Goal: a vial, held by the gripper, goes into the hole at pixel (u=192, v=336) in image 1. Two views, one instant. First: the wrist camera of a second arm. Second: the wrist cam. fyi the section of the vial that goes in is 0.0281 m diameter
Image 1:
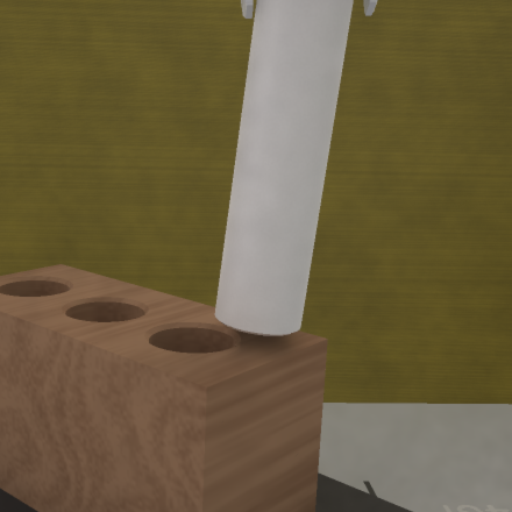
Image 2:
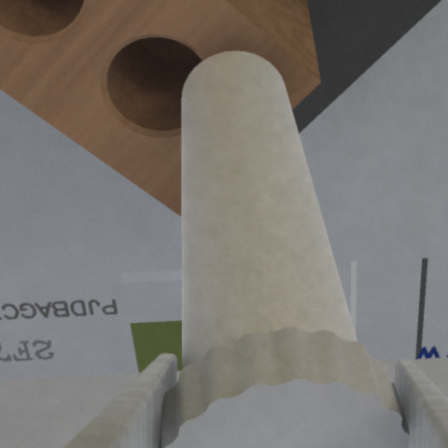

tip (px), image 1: (257, 322)
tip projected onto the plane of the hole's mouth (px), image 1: (256, 338)
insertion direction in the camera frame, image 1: [-0.03, 0.97, 0.24]
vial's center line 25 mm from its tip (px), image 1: (268, 248)
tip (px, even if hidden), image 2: (234, 97)
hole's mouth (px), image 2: (158, 87)
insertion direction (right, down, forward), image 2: [-0.03, -0.48, 0.88]
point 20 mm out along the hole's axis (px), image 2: (148, 122)
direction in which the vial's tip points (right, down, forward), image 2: [-0.13, -0.47, 0.87]

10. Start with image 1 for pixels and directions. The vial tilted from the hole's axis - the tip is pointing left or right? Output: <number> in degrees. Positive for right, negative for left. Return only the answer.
-5

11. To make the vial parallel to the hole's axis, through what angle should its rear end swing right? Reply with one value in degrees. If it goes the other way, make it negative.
-5
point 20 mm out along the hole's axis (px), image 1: (194, 277)
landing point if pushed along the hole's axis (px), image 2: (234, 88)
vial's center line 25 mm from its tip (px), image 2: (240, 144)

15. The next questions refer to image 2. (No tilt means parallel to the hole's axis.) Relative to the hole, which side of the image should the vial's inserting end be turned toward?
Right
